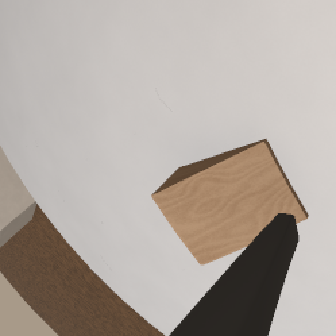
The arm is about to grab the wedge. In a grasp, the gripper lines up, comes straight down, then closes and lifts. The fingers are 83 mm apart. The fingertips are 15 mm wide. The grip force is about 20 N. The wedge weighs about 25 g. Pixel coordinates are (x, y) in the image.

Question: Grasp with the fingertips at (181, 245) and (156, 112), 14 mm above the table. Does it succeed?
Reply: No.
